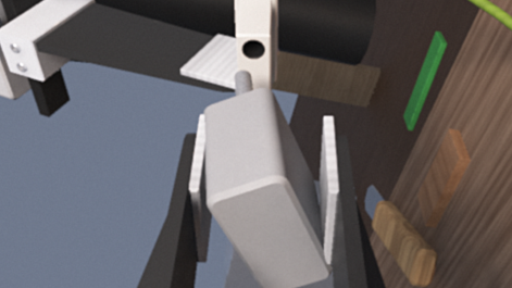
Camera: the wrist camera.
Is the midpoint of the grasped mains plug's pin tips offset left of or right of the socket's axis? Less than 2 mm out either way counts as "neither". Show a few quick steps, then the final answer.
Leading end at [256, 102], socket at [254, 79]
Gap along the axis ≈ 7.9 mm
Pushed straight in, it lands at [257, 84]
Its miss has a component of 3.3 px right
Scale that way ≈ 3.73 px/mm
Offset = 3.3 / 3.73 = 0.9 mm
Final answer: neither
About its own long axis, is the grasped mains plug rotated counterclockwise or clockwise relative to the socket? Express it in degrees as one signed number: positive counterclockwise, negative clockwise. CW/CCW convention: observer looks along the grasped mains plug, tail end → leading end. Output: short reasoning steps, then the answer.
Across its leading end, its midline runs from [248, 105] to [263, 100]
Matched to the socket, that would run from [248, 103] to [264, 102]
So it's rolled about 20° counterclockwise
Final answer: 20
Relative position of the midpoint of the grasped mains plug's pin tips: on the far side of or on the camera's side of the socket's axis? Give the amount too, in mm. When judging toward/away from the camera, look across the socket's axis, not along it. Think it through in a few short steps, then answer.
Leading end at [256, 102], socket at [254, 79]
Gap along the axis ≈ 7.9 mm
Pushed straight in, it lands at [257, 84]
Its miss has a component of 5.0 px away from the camera
Scale that way ≈ 3.0 px/mm
Offset = 5.0 / 3.0 = 1.7 mm
Final answer: far side, 1.7 mm
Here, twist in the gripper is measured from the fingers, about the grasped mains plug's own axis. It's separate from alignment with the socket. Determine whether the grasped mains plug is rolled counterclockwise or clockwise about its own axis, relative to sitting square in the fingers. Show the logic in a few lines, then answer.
Across its leading end, its midline runs from [248, 105] to [263, 100]
Square in the fingers, that would run from [248, 103] to [264, 102]
So it's rolled about 20° counterclockwise
Final answer: counterclockwise
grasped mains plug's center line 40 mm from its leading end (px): [271, 218]
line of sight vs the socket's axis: 36 degrees
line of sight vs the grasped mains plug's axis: 39 degrees
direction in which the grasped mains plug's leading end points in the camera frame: [-0.10, -0.66, 0.74]
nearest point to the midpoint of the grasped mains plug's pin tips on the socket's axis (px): [253, 97]
